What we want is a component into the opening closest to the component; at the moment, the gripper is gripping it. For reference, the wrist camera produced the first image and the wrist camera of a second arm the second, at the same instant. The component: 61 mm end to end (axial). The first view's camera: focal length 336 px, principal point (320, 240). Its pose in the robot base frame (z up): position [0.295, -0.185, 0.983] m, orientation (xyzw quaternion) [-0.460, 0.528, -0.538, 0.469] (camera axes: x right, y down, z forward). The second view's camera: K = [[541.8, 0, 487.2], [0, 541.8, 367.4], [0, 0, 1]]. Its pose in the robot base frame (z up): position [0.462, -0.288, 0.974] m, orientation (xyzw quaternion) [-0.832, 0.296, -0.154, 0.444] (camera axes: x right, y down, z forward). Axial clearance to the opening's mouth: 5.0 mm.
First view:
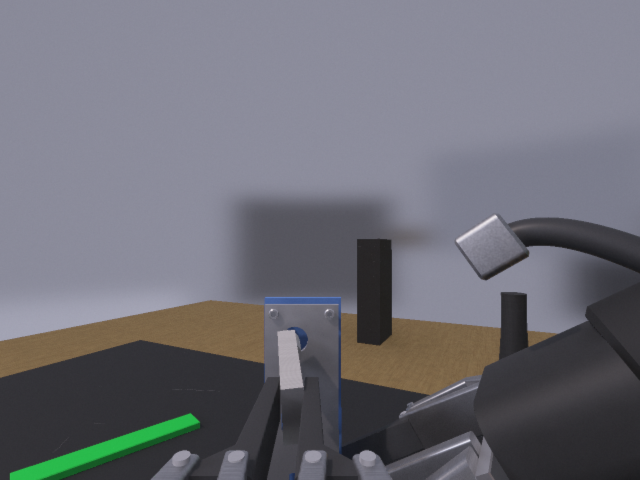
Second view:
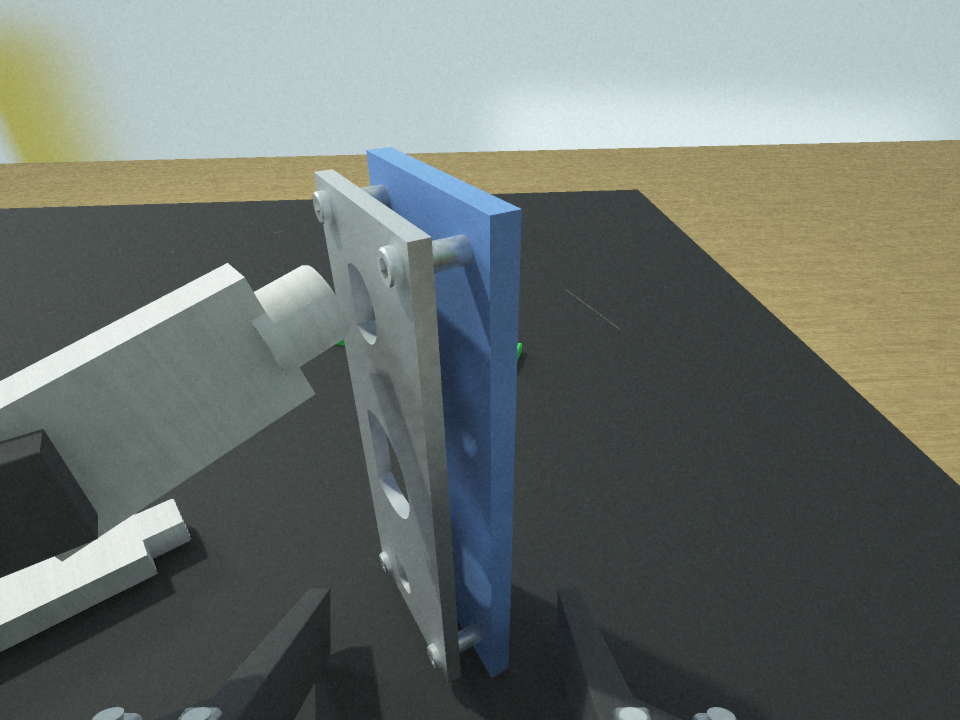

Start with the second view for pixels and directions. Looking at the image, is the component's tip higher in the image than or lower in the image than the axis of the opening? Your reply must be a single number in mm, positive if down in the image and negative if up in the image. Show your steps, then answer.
Leading end at (328, 299), opening at (360, 304)
Gap along the axis ≈ 5.0 mm
Pushed straight in, it lands at (352, 294)
Its miss has a component of 12.2 px up in the image
Scale that way ≈ 5.08 px/mm
Offset = 12.2 / 5.08 = 2.4 mm
Final answer: -2.4
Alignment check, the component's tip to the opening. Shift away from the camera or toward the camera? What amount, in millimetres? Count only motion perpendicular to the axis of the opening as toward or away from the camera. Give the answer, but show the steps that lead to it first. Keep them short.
The second view: leading end at (328, 299), opening at (360, 304)
The first view: leading end at (286, 341), opening at (294, 340)
Let g be the gap along the axis, d the offset away from the second view's camera, and s the offset downward in the second view
s ≈ -2.4 mm
In the second view it looks 5.8 mm out along the axis: 0.97 g + 0.25 d = 5.8
In the first view it looks -4.7 mm across the axis (right is positive): -0.75 d + 0.67 s = -4.7
Solving: g = 4.9 mm, d = 4.1 mm
Final answer: Toward, 4.1 mm
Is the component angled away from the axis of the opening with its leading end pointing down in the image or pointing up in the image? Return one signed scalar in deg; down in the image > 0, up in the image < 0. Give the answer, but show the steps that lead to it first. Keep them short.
Leading end at (328, 299)
50 mm back along its center line: (68, 453)
If it were straight, that would be at (21, 374)
The difference has a component of 88.9 px down in the image
At about 6.25 px/mm, that's 88.9 / 6.25 = 14.2 mm
Its rear end leans asin(14.2 / 50) = 16° that way, so its leading end points up in the image
Final answer: -16
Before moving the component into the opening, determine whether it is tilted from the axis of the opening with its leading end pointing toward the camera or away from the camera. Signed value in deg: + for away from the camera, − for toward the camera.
1
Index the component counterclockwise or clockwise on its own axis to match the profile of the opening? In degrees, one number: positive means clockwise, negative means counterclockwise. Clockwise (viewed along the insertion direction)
2
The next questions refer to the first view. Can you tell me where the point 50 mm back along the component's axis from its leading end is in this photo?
(291, 398)
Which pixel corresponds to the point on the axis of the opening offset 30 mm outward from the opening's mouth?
(290, 356)
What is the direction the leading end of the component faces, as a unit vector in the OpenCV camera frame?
[-0.15, -0.23, 0.96]
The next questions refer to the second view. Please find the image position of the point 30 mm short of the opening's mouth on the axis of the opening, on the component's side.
(195, 346)
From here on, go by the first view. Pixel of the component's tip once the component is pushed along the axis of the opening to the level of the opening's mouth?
(286, 339)
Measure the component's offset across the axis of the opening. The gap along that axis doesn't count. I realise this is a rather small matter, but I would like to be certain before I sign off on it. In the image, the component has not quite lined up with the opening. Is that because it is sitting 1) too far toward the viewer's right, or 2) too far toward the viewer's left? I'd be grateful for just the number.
2
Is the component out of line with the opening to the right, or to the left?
left
